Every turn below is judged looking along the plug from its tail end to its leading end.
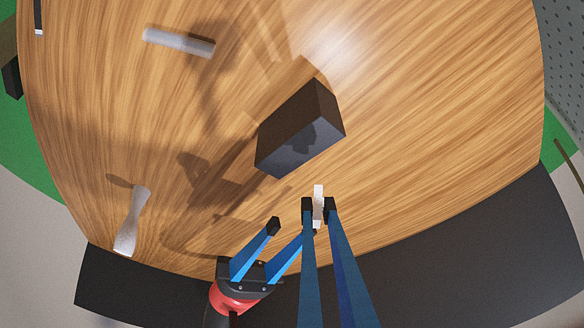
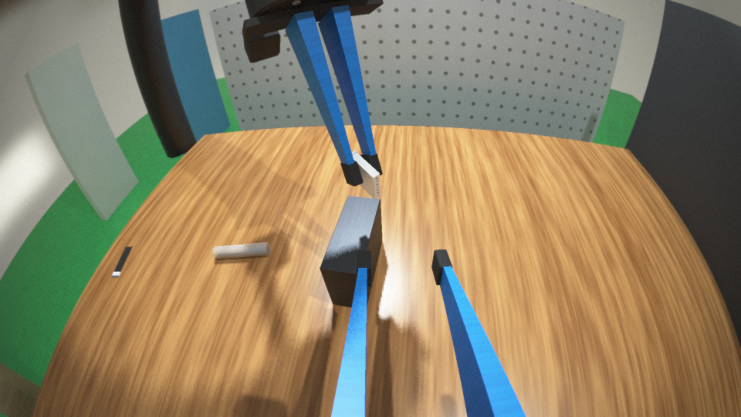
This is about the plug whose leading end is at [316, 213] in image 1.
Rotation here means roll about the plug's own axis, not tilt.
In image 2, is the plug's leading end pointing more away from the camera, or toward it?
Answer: Toward
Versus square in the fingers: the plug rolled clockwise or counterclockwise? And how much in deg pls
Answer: Clockwise, 5 degrees
